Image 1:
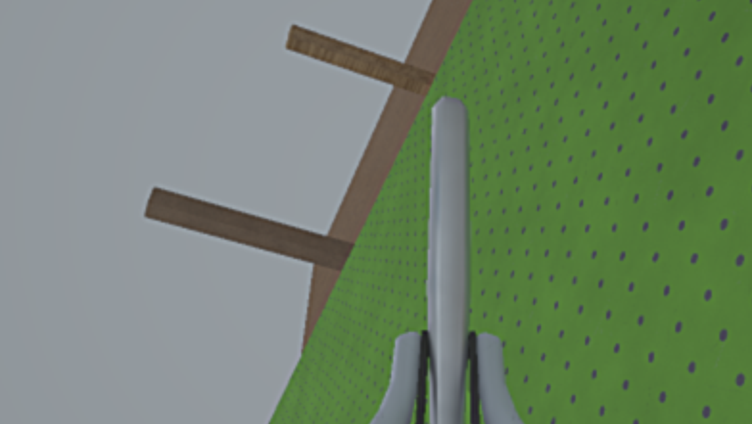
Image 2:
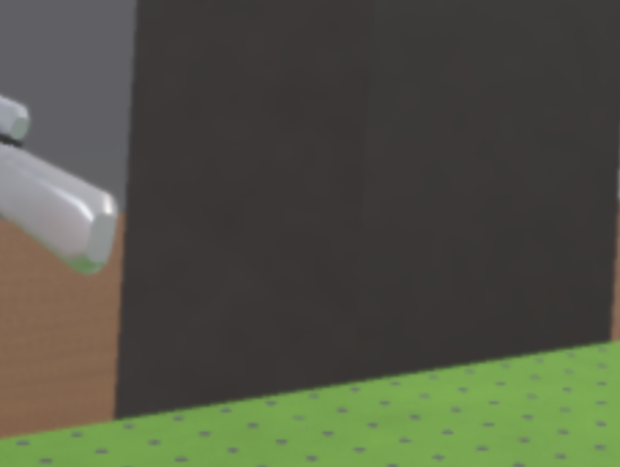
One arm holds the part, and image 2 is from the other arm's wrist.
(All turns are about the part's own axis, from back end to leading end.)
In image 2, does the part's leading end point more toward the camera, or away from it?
toward
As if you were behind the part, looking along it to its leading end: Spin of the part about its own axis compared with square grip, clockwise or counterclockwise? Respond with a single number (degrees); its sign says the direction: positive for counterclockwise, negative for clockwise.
-14
